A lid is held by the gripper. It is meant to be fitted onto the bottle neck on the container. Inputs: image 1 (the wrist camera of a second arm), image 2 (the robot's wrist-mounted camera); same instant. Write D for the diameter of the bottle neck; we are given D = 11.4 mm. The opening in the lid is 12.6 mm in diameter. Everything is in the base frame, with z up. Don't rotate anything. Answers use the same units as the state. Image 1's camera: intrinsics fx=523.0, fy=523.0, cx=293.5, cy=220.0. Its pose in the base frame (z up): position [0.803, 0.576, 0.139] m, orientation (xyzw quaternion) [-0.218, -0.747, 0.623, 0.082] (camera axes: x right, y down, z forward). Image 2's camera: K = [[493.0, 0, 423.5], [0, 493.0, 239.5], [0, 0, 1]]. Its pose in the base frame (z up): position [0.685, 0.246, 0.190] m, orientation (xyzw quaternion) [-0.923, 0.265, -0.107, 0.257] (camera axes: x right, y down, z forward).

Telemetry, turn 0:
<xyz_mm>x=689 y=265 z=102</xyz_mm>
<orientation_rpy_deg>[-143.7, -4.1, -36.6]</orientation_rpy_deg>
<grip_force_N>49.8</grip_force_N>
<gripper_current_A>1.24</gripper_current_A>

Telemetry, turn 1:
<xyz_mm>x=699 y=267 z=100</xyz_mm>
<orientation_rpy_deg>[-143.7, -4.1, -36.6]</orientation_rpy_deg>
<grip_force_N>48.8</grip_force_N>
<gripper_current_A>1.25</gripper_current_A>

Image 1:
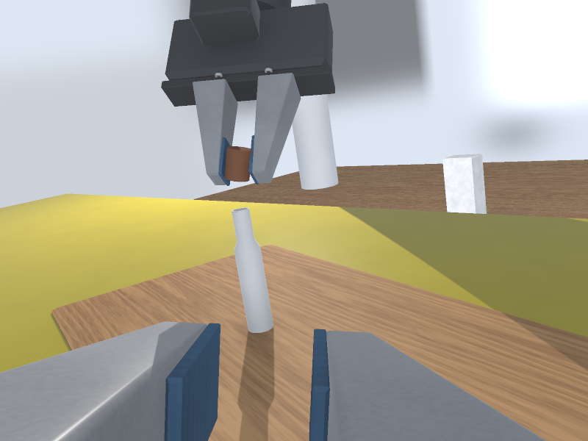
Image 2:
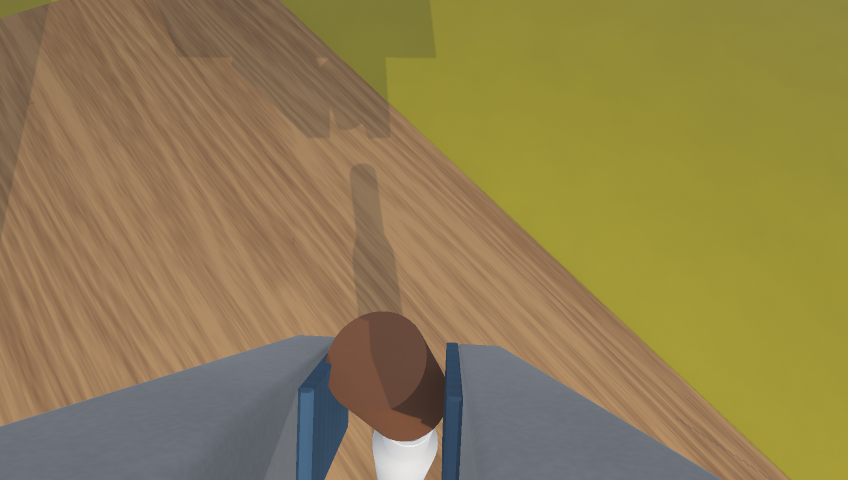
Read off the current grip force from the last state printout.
48.8 N
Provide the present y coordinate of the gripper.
267
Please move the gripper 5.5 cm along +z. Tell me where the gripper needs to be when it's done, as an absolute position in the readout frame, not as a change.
x=699 y=267 z=155
